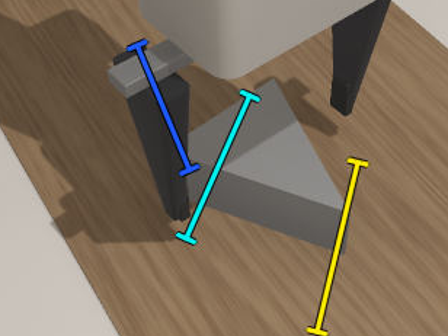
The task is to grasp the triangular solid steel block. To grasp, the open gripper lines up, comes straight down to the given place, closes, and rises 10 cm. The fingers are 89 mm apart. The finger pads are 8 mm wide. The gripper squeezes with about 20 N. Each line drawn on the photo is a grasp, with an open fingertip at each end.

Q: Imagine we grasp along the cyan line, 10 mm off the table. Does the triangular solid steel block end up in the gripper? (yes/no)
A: no
